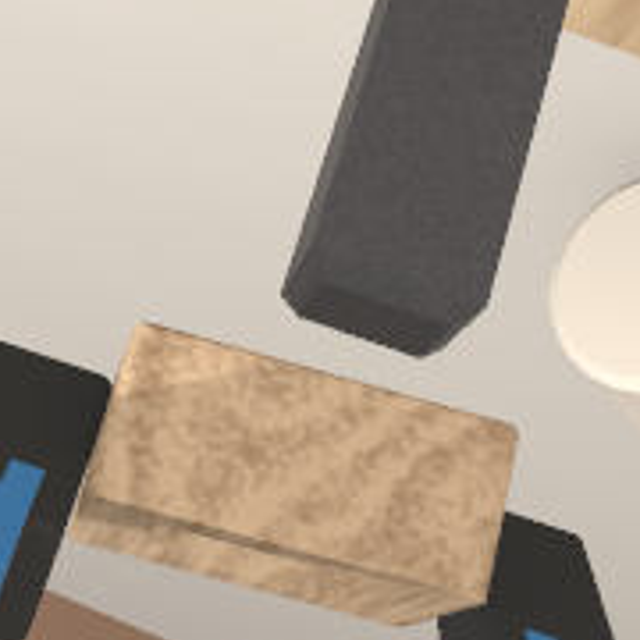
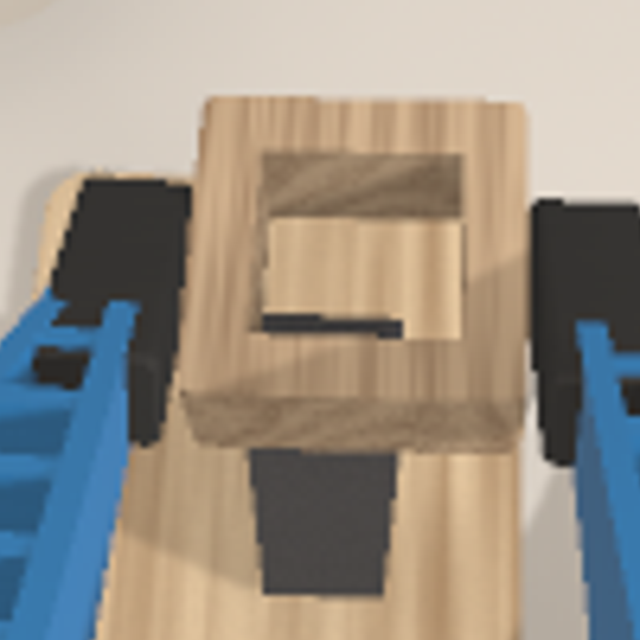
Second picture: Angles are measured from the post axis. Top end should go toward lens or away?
toward
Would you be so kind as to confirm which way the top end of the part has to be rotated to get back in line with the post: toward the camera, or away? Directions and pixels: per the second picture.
Toward
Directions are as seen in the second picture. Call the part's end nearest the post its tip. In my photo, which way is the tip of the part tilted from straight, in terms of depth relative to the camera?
Toward the camera
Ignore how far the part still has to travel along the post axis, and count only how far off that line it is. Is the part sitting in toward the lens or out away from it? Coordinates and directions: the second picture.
out
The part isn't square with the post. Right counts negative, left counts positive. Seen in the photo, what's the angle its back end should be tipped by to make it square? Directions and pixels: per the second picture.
-3°
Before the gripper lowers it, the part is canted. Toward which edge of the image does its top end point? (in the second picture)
Left
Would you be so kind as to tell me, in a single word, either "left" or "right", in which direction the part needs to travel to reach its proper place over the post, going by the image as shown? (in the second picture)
left
